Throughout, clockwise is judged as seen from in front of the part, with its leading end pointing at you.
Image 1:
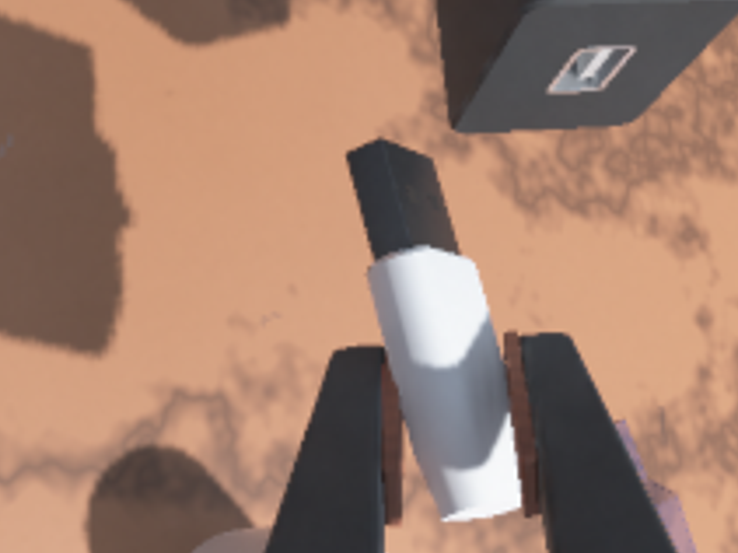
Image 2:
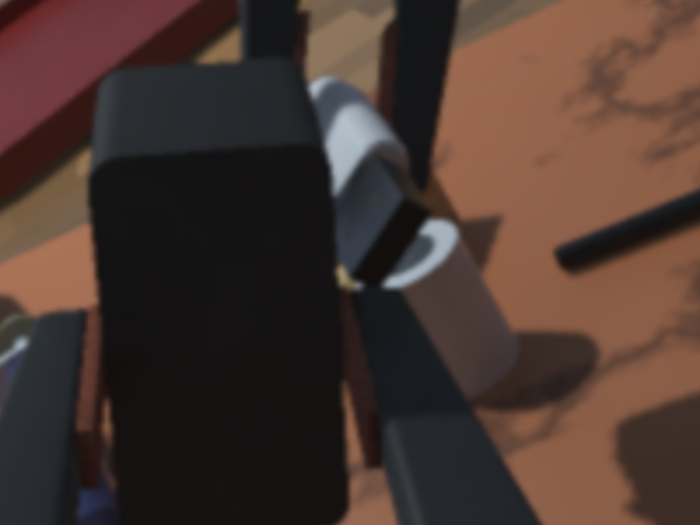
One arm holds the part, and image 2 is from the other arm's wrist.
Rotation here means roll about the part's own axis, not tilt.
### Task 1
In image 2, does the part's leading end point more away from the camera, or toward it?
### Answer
Toward
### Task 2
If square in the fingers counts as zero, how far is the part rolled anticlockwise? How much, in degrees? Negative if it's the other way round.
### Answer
-25
